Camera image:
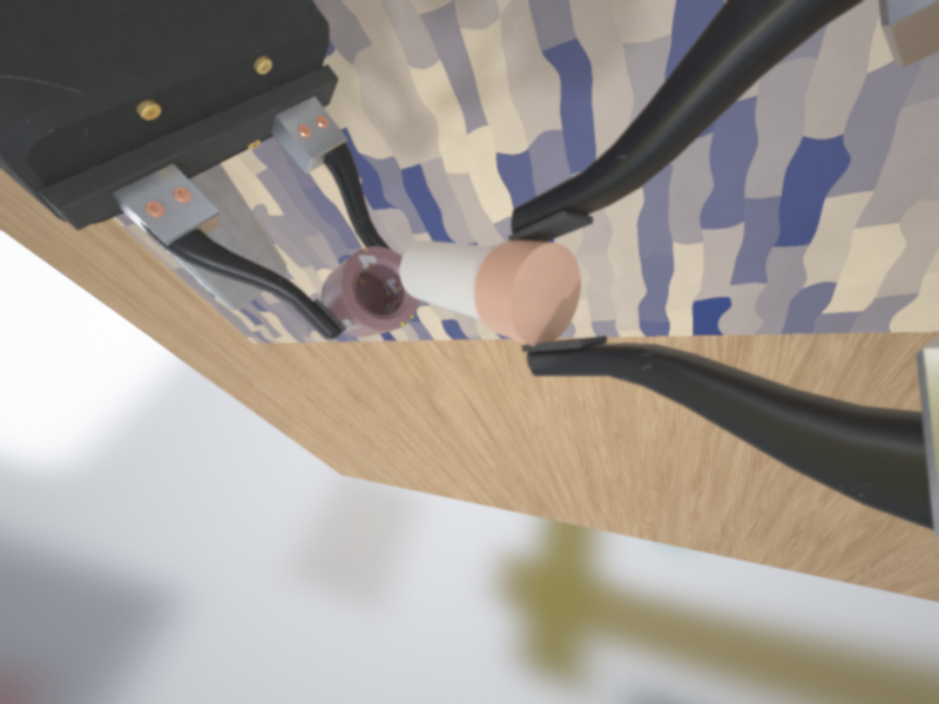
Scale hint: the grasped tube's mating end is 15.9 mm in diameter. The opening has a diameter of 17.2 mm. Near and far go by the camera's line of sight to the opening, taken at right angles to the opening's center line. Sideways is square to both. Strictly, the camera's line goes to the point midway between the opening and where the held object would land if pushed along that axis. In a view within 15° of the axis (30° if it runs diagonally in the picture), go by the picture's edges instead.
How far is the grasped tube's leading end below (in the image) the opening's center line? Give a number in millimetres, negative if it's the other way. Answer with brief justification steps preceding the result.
Tip at (424, 270), opening at (383, 288)
Gap along the axis ≈ 27.1 mm
Pushed straight in, it lands at (385, 289)
Its miss has a component of 1.5 px toward the bottom of the picture
Scale that way ≈ 3.09 px/mm
Offset = 1.5 / 3.09 = 0.5 mm
So: 0.5
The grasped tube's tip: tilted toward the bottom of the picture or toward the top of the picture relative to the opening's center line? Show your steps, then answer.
Tip at (424, 270)
30 mm back along its center line: (495, 285)
If it were straight, that would be at (493, 237)
The difference has a component of 44.1 px toward the bottom of the picture
At about 4.8 px/mm, that's 44.1 / 4.8 = 9.2 mm
Its rear end leans asin(9.2 / 30) = 18° that way, so its tip points toward the top of the picture
So: up
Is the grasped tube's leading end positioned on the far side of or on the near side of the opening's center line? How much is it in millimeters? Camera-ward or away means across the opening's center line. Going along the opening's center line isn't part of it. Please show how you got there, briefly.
Tip at (424, 270), opening at (383, 288)
Gap along the axis ≈ 27.1 mm
Pushed straight in, it lands at (385, 289)
Its miss has a component of 1.1 px to the far side
Scale that way ≈ 2.72 px/mm
Offset = 1.1 / 2.72 = 0.4 mm
So: far side, 0.4 mm
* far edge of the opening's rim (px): (403, 278)
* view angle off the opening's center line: 26°
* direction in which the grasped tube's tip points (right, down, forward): [-0.60, -0.27, 0.75]
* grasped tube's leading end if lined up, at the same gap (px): (422, 269)
